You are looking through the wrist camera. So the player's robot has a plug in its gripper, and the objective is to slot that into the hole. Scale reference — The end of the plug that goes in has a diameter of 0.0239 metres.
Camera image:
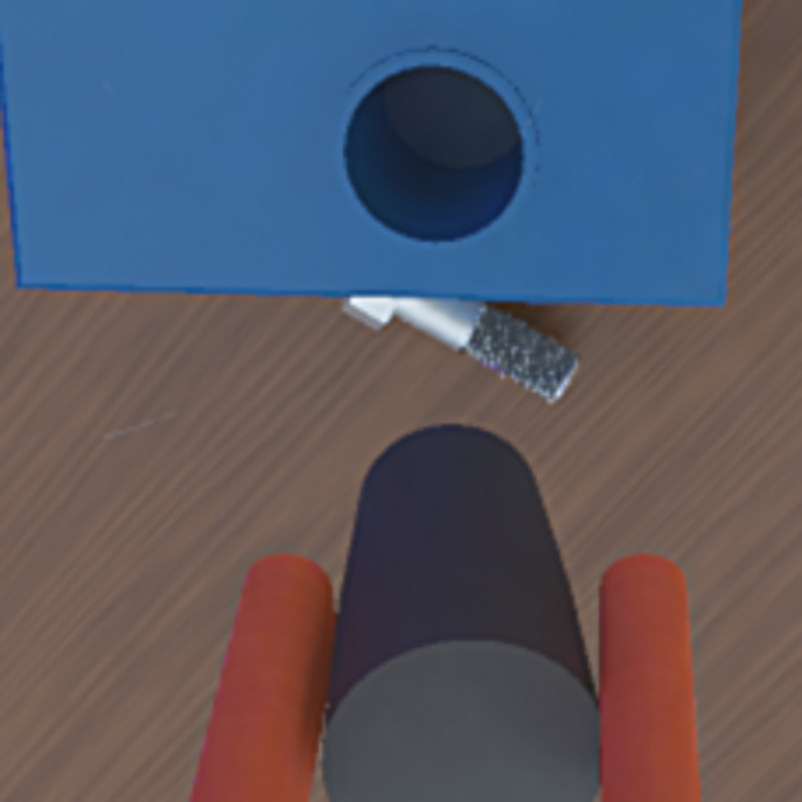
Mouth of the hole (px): x=434, y=155
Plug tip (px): x=449, y=504
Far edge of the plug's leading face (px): x=426, y=579
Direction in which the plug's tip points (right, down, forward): [-0.11, -0.41, 0.90]
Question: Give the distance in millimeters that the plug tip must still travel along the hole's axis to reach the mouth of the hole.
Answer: Unclear when looking along the axis: about 39 to 63 mm. A side view would help.
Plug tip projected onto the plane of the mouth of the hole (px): x=476, y=367
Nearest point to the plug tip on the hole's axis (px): x=395, y=248
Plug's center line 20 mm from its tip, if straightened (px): x=433, y=585
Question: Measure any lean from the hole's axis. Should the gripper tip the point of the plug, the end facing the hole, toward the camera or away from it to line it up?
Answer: Away from it
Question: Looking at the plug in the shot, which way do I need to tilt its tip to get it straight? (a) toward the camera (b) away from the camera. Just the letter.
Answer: b
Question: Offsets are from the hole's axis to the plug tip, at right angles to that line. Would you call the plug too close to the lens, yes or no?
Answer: No
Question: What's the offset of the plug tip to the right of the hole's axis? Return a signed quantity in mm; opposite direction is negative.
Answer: +13.3
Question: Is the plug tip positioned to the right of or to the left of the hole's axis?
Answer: Right
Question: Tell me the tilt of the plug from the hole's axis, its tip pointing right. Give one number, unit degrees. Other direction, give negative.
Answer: -8
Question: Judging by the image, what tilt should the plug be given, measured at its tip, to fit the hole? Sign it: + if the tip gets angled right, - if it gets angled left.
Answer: 8°
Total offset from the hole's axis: 30.4 mm
